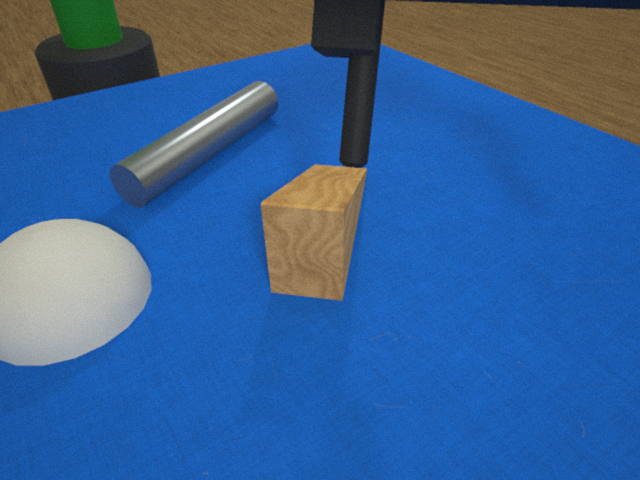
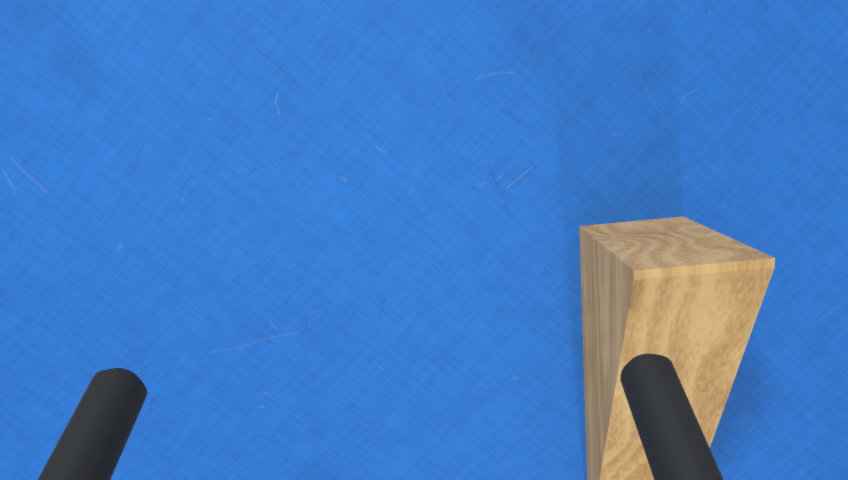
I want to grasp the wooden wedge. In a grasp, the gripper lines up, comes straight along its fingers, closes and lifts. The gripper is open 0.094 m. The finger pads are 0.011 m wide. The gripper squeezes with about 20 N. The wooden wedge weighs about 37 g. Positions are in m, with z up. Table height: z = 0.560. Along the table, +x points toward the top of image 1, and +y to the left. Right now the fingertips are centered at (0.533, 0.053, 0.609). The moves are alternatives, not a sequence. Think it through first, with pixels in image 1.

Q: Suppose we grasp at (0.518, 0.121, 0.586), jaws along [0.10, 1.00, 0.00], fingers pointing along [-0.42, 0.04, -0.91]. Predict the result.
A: Open fingertips: (166, 261) and (443, 277)
Their height above the table: 0.026 m
Way in: clear.
The fingers overlap it by 0.021 m from their tips.
They only catch its edge, so the first finger pushes it aside.
Answer: A finger catches its edge, and pushes it aside.

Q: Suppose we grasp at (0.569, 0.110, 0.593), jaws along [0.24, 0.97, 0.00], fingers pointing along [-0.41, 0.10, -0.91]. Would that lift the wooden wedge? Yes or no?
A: Open fingertips: (225, 161) and (450, 186)
Their height above the table: 0.033 m
Way in: clear.
Between the pads: nothing. They close 0.005 m short of it.
Answer: No

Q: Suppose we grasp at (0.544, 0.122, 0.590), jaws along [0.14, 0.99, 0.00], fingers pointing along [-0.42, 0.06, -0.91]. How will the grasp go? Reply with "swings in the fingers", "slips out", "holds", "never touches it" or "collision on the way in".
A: Open fingertips: (181, 204) and (430, 221)
Their height above the table: 0.030 m
Way in: clear.
The fingers overlap it by 0.007 m from their tips.
Width at the pads: 0.028 m
Once gripped, the pads press on it head-on.
Weight: about 37 g
Center of mass: (320, 216)
The pads can hold that.
Answer: holds
